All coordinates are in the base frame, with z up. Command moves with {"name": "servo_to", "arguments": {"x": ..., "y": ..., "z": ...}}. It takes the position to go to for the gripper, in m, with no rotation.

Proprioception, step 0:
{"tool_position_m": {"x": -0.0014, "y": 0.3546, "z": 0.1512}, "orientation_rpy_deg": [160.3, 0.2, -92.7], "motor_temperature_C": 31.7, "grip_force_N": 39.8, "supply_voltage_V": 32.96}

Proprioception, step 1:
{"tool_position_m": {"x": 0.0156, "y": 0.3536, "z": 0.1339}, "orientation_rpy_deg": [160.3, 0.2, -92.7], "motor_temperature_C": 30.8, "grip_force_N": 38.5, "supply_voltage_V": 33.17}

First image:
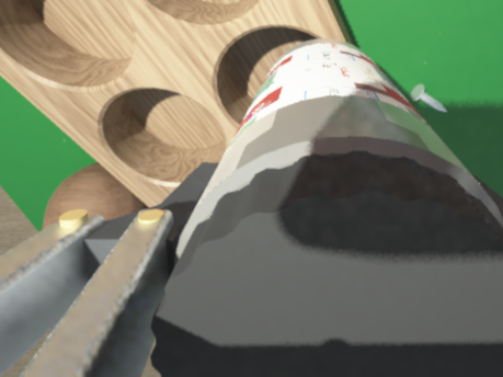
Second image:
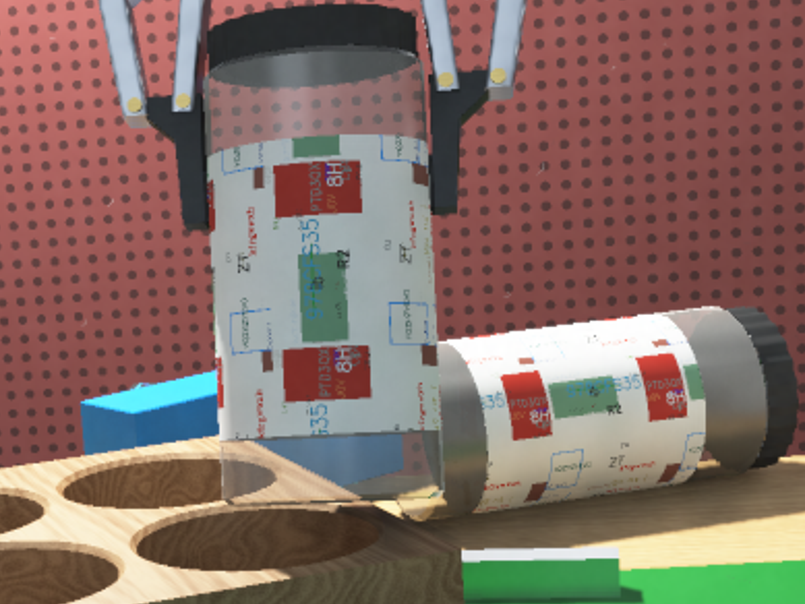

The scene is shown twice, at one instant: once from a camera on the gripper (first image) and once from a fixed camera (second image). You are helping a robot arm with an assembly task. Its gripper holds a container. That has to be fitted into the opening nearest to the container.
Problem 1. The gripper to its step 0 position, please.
{"name": "servo_to", "arguments": {"x": -0.0014, "y": 0.3546, "z": 0.1512}}
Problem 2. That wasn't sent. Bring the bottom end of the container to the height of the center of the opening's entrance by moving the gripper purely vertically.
{"name": "servo_to", "arguments": {"x": 0.0156, "y": 0.3536, "z": 0.1247}}
